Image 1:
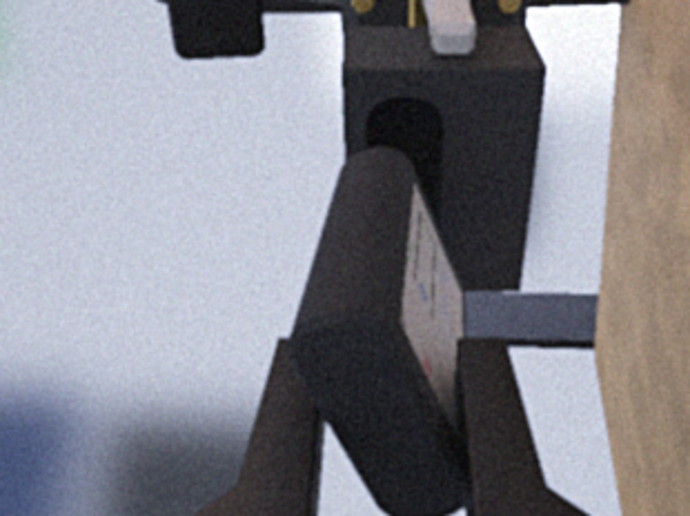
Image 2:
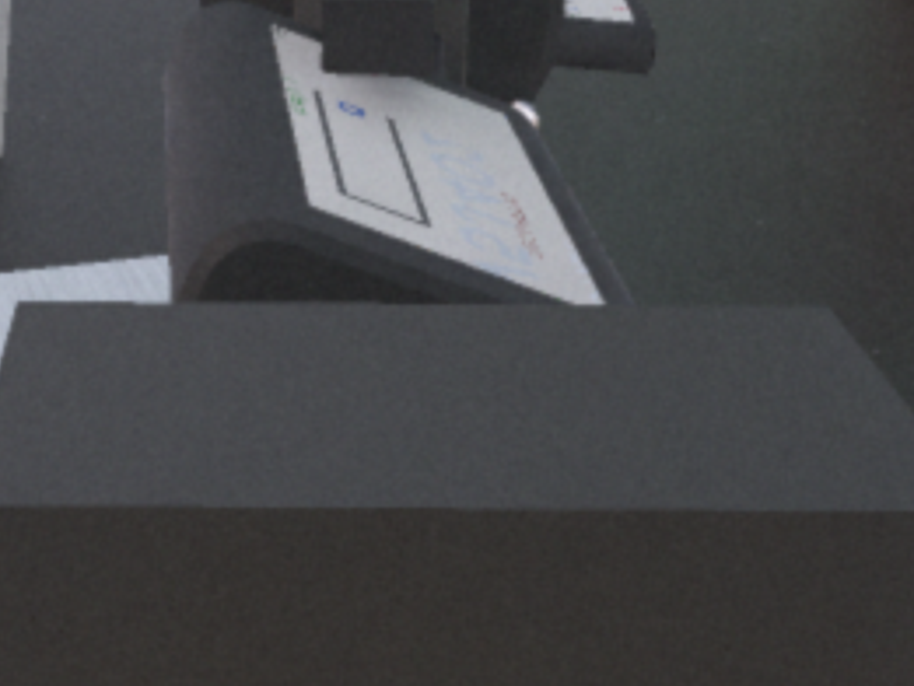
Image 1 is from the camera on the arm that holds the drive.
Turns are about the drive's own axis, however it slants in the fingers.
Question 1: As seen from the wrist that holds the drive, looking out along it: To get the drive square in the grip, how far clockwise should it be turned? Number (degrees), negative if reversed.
22

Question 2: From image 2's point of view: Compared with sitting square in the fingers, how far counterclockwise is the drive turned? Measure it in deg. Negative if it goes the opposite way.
-22
